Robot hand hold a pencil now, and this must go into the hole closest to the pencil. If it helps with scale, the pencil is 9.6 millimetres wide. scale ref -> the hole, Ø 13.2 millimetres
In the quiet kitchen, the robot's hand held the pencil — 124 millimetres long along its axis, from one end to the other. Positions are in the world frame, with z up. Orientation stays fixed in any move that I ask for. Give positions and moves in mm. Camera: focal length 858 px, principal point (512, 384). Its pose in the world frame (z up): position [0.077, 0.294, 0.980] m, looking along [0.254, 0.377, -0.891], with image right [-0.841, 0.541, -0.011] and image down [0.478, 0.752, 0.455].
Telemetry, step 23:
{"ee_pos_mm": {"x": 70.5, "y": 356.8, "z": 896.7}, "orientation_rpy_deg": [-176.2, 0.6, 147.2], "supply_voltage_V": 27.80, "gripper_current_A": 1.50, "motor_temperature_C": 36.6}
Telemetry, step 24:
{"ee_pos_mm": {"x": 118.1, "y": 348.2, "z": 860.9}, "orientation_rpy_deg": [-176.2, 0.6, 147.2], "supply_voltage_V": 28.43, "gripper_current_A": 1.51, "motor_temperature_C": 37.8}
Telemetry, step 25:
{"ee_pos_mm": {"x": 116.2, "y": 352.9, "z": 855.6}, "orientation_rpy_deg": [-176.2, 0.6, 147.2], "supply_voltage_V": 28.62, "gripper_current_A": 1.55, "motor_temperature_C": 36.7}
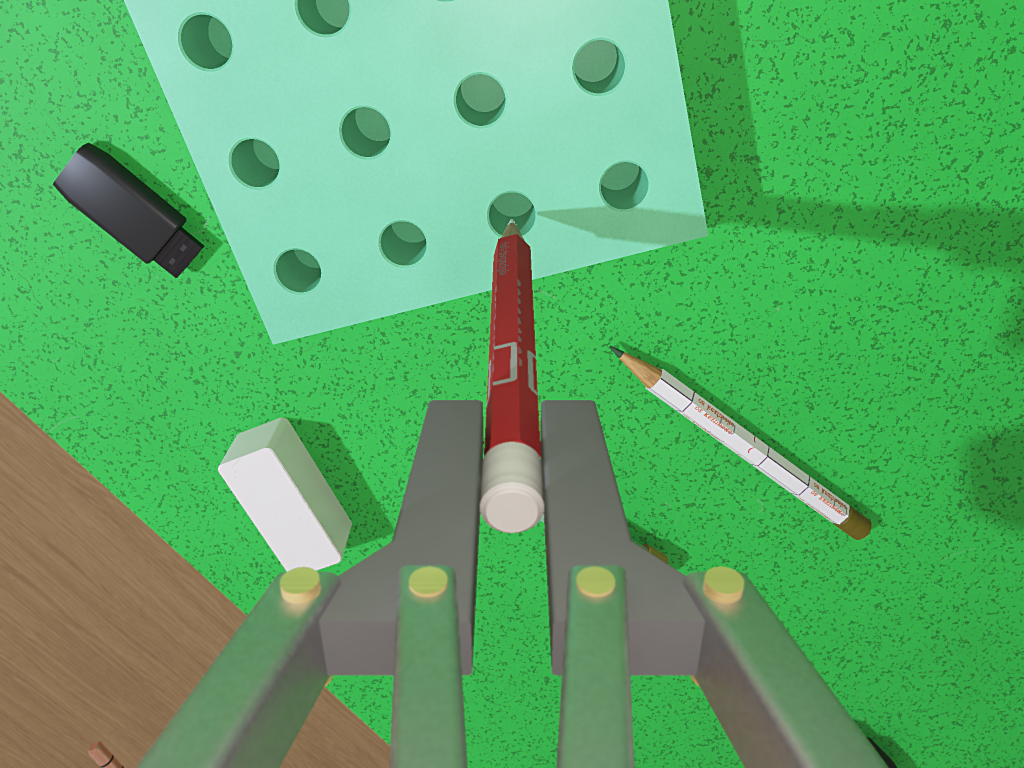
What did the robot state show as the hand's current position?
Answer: {"x": 116.2, "y": 352.9, "z": 855.6}
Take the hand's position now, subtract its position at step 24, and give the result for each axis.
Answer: {"x": -1.9, "y": 4.7, "z": -5.3}
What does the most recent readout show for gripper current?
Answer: 1.55 A
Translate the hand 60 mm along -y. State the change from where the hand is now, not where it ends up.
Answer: {"x": 0.0, "y": -60.0, "z": 0.0}
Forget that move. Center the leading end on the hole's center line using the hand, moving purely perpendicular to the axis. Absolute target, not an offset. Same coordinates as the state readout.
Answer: {"x": 116.8, "y": 353.8, "z": 855.6}
